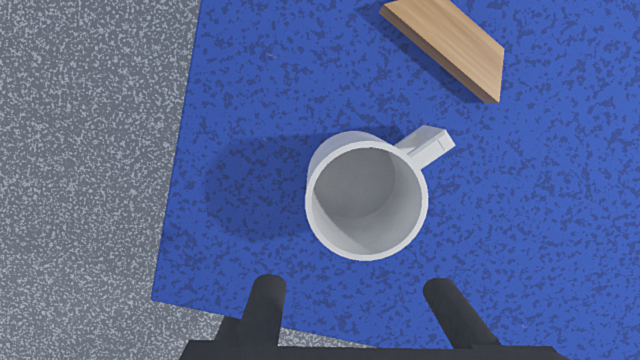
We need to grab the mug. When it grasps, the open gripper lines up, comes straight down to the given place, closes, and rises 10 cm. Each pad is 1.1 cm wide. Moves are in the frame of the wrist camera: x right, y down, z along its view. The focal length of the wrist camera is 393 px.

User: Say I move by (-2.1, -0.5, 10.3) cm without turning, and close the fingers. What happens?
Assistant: A finger hits the mug on the way in.
